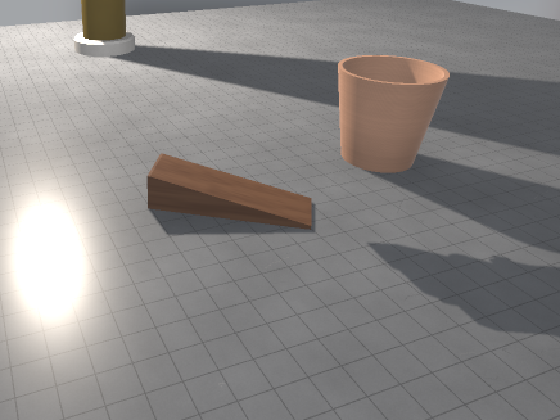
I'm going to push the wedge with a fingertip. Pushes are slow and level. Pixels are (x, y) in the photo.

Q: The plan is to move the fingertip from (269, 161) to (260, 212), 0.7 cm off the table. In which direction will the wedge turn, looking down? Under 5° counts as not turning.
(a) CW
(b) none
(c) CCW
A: a

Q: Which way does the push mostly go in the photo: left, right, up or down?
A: down
